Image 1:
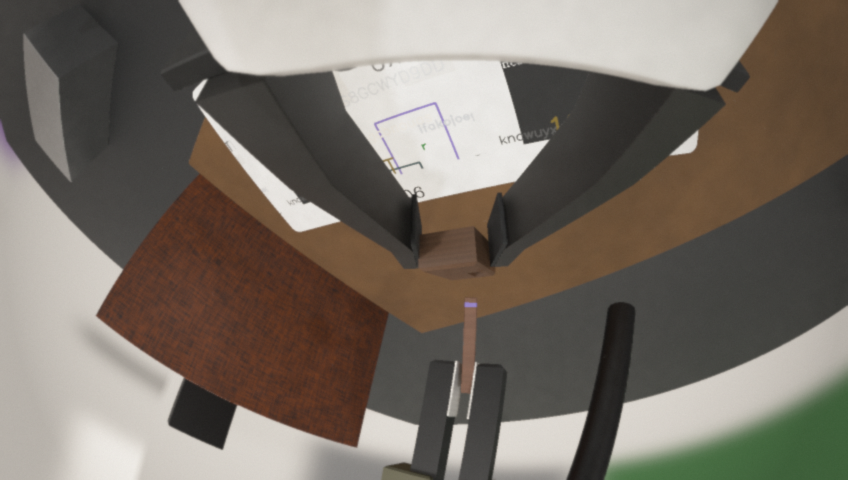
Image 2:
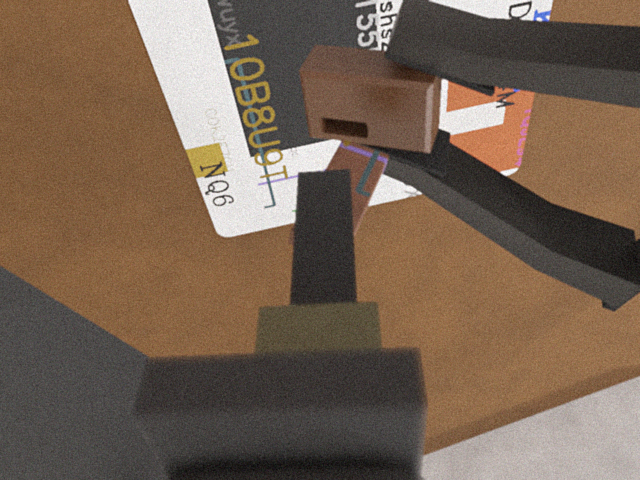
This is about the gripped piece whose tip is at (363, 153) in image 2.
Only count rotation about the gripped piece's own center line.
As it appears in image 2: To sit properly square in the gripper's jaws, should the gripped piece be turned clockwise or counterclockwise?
counterclockwise
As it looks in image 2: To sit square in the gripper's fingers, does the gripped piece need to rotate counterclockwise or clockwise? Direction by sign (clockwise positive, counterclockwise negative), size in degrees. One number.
-14
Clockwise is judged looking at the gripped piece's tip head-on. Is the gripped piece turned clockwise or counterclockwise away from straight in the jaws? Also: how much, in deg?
14° counterclockwise
